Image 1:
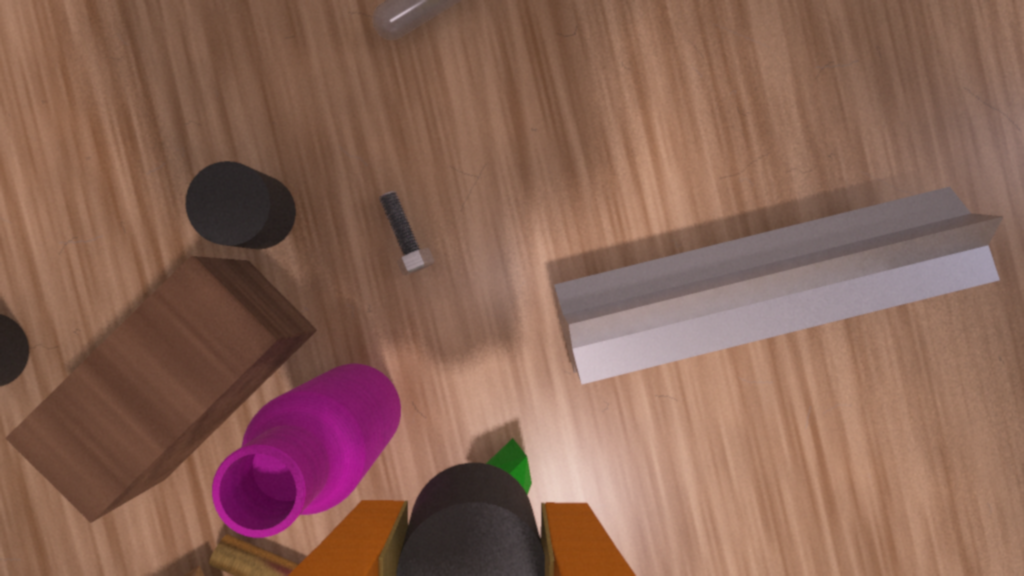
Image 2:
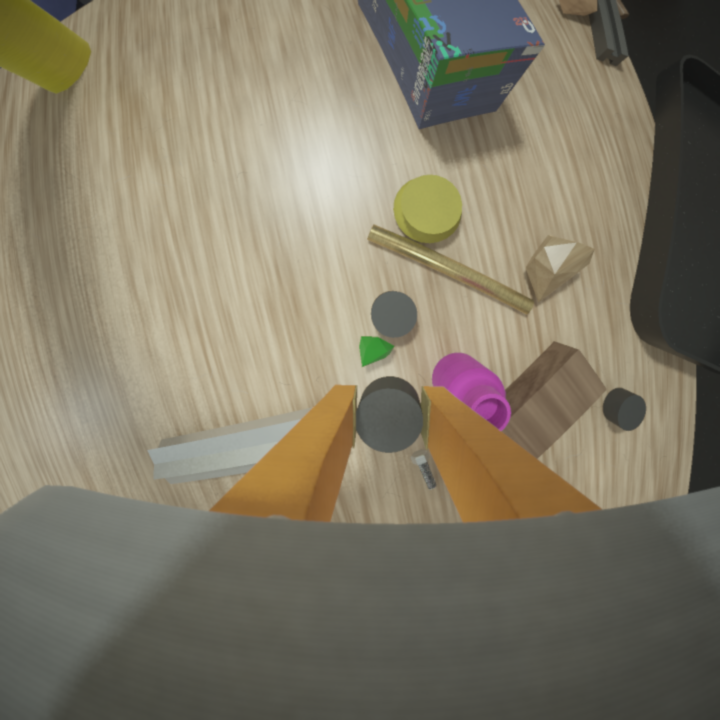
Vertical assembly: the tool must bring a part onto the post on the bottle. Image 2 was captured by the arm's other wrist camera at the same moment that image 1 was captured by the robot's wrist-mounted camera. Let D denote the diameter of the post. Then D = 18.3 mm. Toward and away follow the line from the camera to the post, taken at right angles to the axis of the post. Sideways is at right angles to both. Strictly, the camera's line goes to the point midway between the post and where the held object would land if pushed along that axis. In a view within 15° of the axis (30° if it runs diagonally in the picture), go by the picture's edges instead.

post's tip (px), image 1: (257, 491)
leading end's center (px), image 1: (472, 523)
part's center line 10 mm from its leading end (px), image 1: (472, 548)
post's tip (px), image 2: (490, 415)
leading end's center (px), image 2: (389, 405)
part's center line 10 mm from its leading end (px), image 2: (389, 413)
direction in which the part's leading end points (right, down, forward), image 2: [0.09, -0.18, 0.98]
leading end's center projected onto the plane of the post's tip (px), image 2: (389, 403)
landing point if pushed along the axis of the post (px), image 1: (473, 518)
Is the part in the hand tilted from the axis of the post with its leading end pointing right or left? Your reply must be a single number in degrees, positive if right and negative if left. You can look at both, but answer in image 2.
3.1
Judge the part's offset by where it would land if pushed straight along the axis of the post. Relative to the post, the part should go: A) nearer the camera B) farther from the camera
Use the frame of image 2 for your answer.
B
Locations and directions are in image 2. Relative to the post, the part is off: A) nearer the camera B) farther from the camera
A
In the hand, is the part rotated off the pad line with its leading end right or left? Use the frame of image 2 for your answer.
right
